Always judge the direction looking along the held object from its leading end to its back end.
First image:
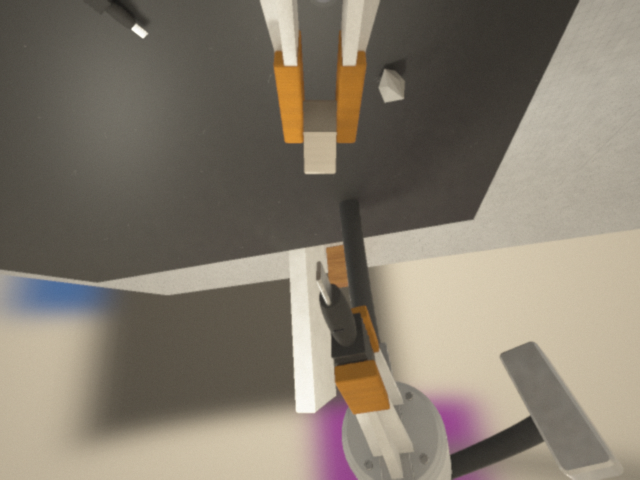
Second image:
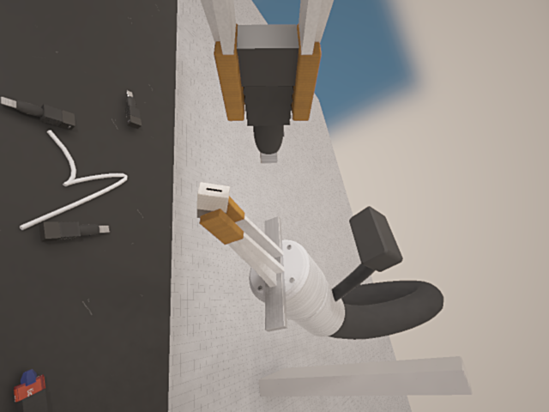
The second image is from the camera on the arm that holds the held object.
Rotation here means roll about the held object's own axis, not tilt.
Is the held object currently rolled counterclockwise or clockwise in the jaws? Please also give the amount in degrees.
clockwise, 1°
